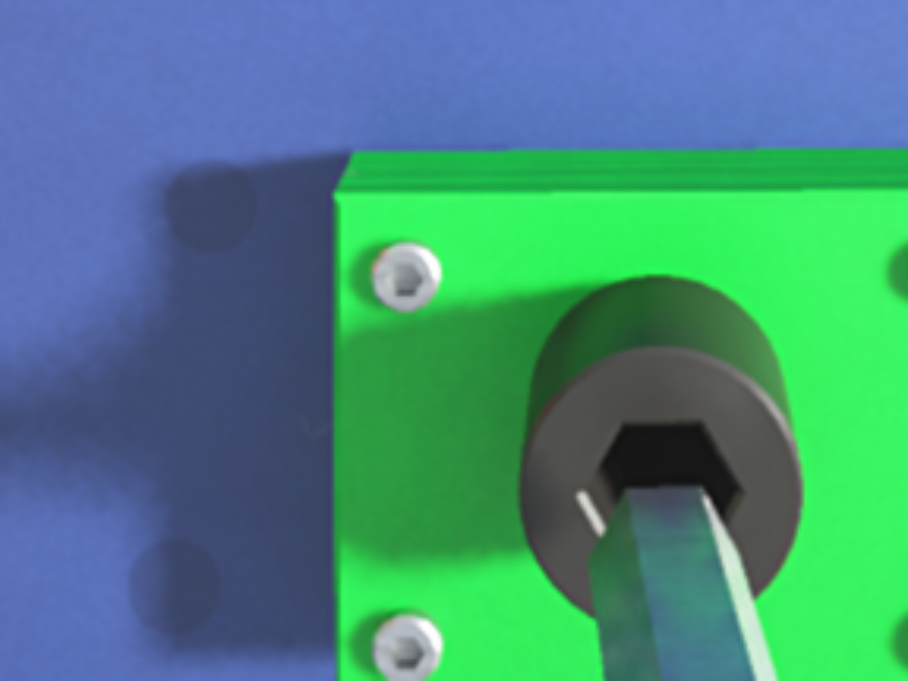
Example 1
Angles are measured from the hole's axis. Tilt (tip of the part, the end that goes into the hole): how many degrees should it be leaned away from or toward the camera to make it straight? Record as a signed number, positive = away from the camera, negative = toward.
-4°
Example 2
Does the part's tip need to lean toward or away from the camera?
It needs to lean toward the camera.
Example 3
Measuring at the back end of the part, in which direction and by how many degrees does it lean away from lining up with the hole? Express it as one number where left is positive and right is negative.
-5°
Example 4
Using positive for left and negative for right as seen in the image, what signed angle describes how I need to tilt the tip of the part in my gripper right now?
-5°
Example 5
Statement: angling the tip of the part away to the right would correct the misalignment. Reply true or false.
true
